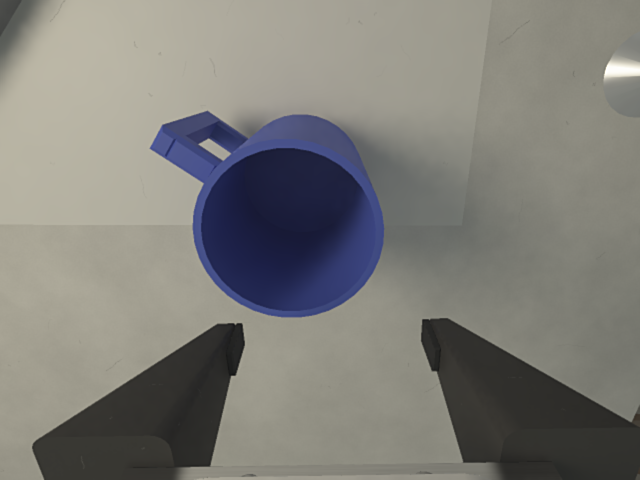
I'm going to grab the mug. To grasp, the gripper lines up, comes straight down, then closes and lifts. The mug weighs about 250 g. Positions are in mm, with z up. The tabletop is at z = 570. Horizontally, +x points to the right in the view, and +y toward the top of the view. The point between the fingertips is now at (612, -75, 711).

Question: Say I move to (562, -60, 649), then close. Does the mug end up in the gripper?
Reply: Yes

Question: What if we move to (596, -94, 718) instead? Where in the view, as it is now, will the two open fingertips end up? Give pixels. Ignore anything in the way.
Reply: (200, 387) and (376, 384)

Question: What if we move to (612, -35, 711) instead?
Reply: (235, 229) and (432, 223)

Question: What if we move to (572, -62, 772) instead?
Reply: (1, 446) and (298, 441)

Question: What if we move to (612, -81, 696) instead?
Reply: (252, 323) and (411, 319)

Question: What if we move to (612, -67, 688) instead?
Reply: (253, 282) and (410, 278)

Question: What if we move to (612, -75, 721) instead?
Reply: (238, 350) and (427, 346)

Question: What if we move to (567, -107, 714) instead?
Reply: (131, 406) and (296, 403)

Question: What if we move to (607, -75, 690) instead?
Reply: (241, 302) and (396, 298)
